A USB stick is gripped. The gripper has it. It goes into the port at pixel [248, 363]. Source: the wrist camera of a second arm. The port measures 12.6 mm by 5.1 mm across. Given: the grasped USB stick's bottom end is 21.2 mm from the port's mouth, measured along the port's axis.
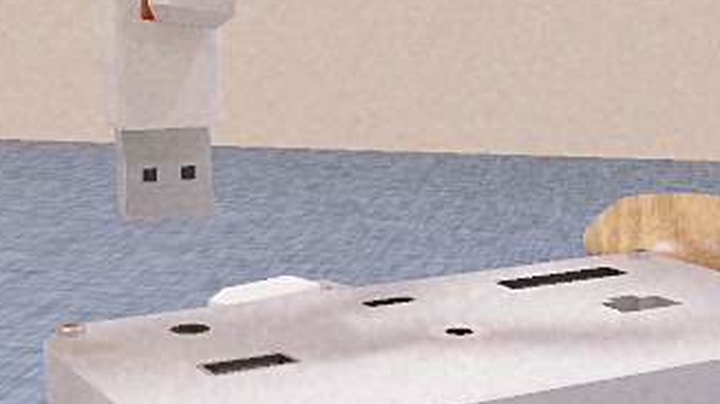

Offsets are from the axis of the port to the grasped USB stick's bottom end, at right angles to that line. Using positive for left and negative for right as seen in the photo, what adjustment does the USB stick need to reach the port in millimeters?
-10.4 mm
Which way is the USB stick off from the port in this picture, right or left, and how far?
Left, 10.4 mm
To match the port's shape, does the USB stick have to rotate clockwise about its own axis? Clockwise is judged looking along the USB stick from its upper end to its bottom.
No
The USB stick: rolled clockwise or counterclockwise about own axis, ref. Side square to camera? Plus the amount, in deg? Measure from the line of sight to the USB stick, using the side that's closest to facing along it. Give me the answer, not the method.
15.2 degrees counterclockwise
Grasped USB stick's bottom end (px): (166, 213)
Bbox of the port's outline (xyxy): [200, 353, 296, 374]
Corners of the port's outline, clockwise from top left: (200, 365), (281, 353), (296, 362), (214, 374)
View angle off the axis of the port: 73.6 degrees
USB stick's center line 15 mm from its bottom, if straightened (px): (160, 100)
